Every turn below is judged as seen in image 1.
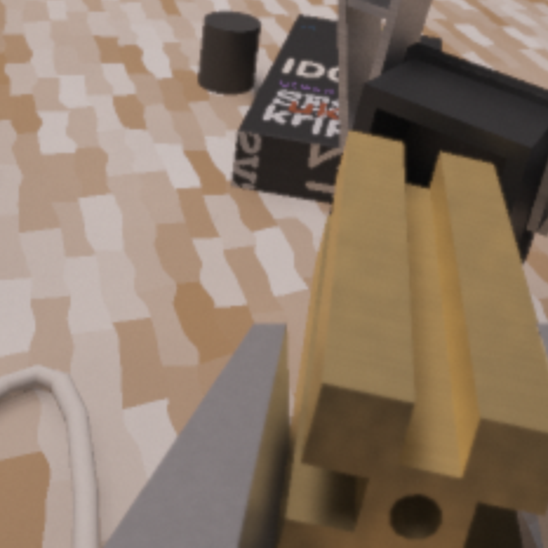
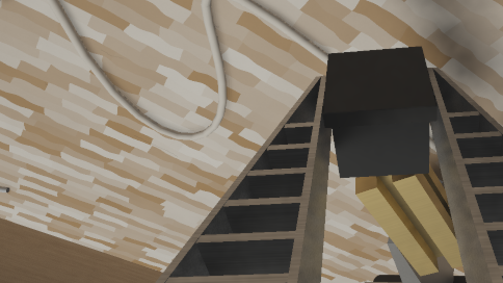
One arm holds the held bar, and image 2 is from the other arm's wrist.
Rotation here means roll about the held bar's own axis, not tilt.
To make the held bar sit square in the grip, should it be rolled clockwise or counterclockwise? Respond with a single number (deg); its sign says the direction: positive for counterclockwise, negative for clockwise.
14
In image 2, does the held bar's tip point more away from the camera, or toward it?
Toward
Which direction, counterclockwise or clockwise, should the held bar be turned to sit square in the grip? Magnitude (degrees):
14 degrees counterclockwise
